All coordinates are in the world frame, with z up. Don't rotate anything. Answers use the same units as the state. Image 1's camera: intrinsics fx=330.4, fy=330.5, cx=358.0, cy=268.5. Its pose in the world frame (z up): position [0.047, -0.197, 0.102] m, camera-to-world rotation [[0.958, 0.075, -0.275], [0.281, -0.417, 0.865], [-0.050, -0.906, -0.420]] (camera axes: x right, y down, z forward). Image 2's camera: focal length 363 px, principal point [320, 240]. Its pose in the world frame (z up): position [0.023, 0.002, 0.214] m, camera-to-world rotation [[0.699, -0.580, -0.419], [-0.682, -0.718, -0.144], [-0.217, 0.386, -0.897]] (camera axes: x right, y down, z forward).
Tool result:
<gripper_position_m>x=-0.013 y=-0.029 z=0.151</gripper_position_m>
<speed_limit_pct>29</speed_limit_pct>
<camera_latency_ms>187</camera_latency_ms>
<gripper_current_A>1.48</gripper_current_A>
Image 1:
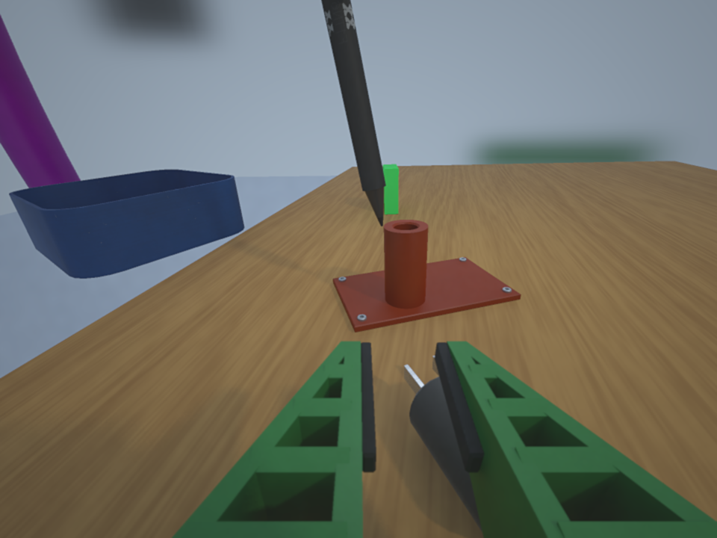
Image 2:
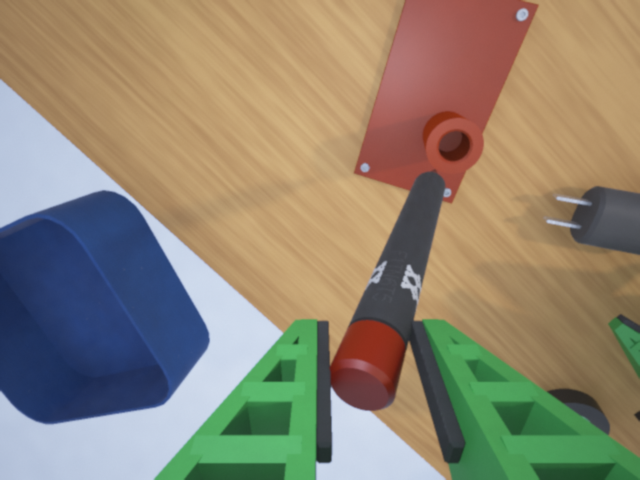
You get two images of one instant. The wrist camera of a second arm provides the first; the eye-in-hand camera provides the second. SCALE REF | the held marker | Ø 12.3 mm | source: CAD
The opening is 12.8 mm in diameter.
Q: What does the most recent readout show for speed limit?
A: 29%

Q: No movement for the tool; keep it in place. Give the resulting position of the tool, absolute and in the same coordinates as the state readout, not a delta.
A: x=-0.013 y=-0.029 z=0.151
